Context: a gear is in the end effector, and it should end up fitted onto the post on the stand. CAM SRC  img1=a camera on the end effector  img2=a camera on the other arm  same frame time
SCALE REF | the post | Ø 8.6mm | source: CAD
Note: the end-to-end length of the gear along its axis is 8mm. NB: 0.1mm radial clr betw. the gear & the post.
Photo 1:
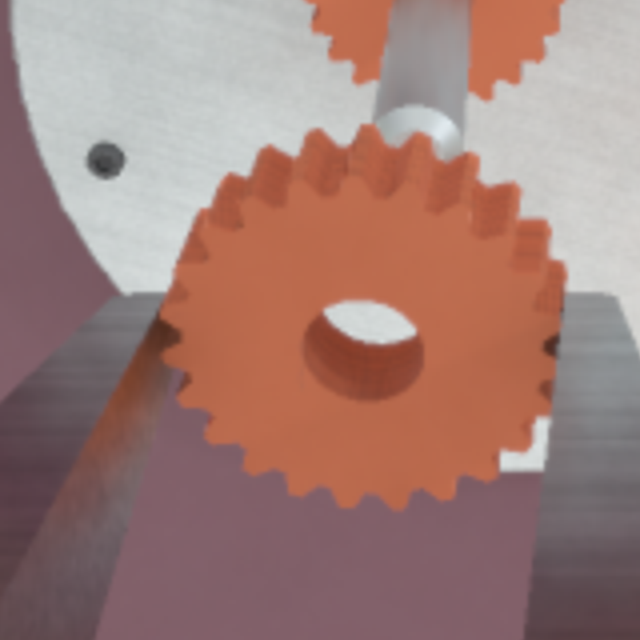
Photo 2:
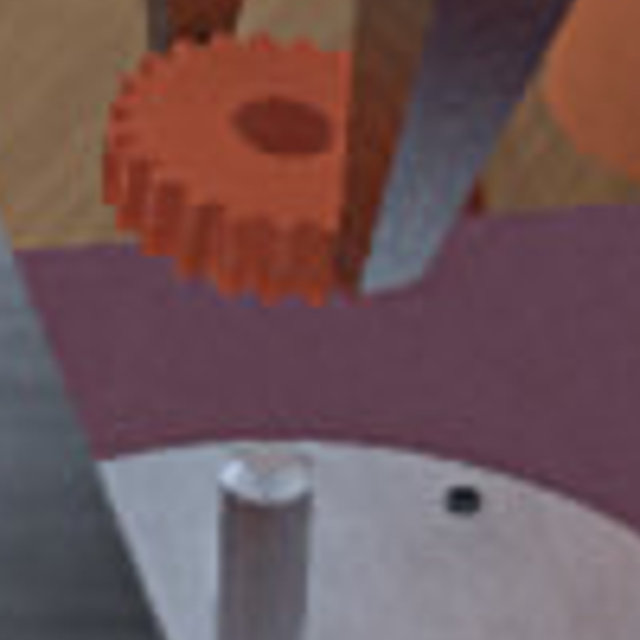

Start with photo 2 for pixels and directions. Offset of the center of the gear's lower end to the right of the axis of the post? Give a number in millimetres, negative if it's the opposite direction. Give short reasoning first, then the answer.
Leading end at x=270, y=200, post at x=268, y=458
Gap along the axis ≈ 29.9 mm
Pushed straight on, it lands at x=258, y=471
Its miss has a component of 9.1 px to the left
Scale that way ≈ 11.03 px/mm
Offset = 9.1 / 11.03 = 0.8 mm
So: -0.8

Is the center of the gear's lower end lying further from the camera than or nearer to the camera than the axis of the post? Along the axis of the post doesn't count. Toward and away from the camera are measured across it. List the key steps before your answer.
Photo 2: leading end at x=270, y=200, post at x=268, y=458
Photo 1: leading end at x=377, y=294, post at x=414, y=157
Let g be the gap along the axis, d the offset away from photo 2's camera, and s the offset to the right in photo 2
s ≈ -0.8 mm
In photo 2 it looks 21.9 mm out along the axis: 0.78 g + 0.63 d = 21.9
In photo 1 it looks -1.6 mm across the axis (right is positive): 0.93 d - 0.37 s = -1.6
Solving: g = 29.7 mm, d = -2.0 mm
So: Nearer

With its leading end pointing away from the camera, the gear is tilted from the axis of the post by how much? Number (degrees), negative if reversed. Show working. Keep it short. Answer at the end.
If it were straight, the gear would be seen about 55° from end-on
It's seen about 55° from end-on
Its back end leans 55 - 55 = 0°
So: 0

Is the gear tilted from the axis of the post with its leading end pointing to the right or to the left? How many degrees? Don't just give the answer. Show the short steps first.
Leading end at x=270, y=200
10 mm back along its center line: x=288, y=103
If it were straight, that would be at x=274, y=101
The difference has a component of 14.3 px to the right
At about 12.01 px/mm, that's 14.3 / 12.01 = 1.2 mm
Its back end leans asin(1.2 / 10) = 7° that way, so its leading end points to the left
So: Left, 7 degrees
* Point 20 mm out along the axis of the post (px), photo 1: x=402, y=257
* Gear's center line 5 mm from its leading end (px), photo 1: x=368, y=332
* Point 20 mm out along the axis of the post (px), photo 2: x=276, y=280
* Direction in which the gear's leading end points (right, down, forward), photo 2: [-0.12, 0.84, 0.53]
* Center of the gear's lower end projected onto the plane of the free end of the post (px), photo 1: x=398, y=139

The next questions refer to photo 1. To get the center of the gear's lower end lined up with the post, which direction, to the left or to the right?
Right

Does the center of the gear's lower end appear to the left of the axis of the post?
Yes

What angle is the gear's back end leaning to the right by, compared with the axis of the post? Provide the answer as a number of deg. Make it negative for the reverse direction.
-3

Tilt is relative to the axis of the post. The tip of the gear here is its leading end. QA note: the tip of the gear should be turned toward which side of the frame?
Left
